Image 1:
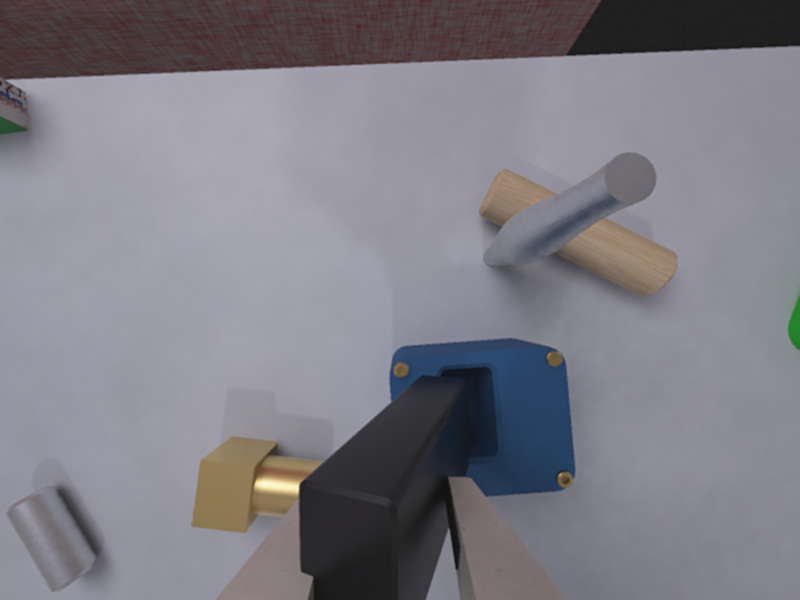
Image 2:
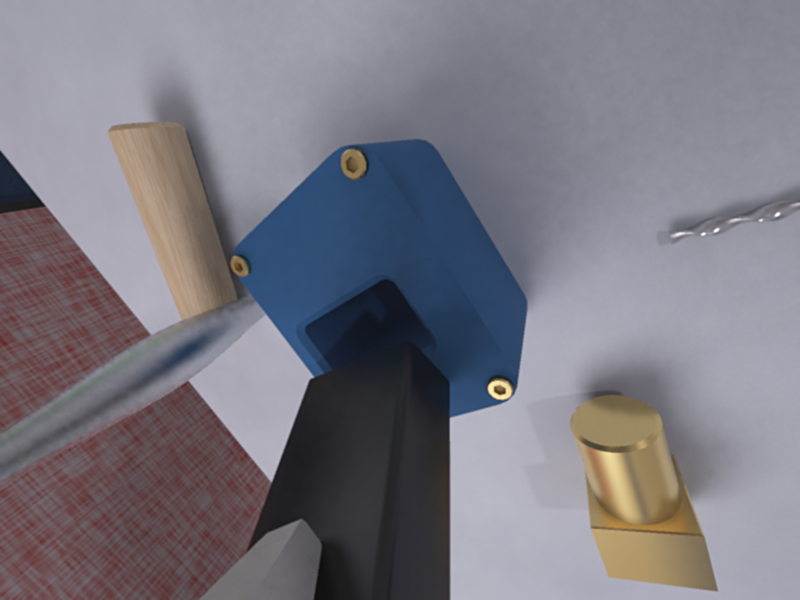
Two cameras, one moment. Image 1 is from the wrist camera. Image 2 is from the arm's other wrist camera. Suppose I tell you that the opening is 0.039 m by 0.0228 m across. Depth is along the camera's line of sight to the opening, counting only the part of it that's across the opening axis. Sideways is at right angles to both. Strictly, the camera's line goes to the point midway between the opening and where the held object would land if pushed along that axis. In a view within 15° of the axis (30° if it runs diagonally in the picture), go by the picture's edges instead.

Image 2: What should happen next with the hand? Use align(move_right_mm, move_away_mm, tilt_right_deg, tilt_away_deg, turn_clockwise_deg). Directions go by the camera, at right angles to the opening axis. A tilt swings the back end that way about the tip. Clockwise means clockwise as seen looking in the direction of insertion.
align(-11.5, -4.0, -20, -5, -5)
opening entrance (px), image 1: (470, 414)
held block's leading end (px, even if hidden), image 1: (443, 420)
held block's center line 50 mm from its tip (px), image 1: (403, 487)
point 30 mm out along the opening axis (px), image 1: (487, 439)
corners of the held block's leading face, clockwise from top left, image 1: (421, 376), (467, 380), (467, 466), (421, 458)
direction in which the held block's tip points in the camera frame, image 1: [0.34, -0.05, 0.94]
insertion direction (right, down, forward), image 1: [0.00, 0.03, 1.00]
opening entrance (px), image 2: (360, 338)
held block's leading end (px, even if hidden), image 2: (377, 380)
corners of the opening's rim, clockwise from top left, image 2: (297, 331), (386, 277), (433, 347), (339, 386)
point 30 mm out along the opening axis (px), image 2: (298, 407)
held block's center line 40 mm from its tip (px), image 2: (346, 543)
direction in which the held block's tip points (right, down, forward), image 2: [0.11, -0.65, 0.75]
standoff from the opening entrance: 4.9 mm
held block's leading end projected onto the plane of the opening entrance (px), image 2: (384, 370)
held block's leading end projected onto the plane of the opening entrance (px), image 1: (442, 417)
